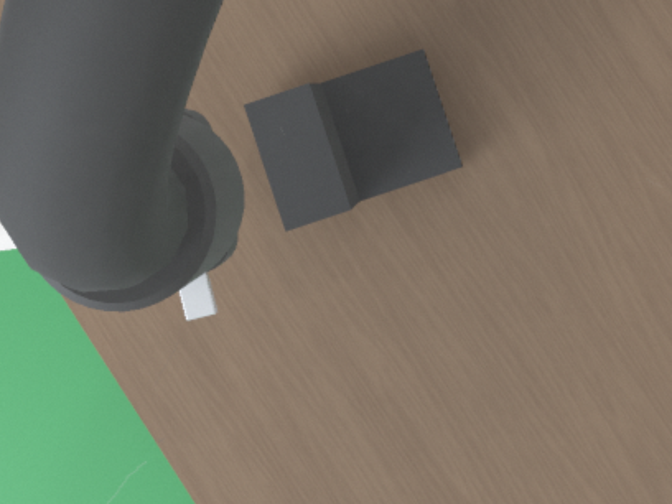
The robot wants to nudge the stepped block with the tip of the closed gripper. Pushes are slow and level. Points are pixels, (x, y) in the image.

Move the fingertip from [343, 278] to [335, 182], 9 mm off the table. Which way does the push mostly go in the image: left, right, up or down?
up

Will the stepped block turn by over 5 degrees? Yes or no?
No
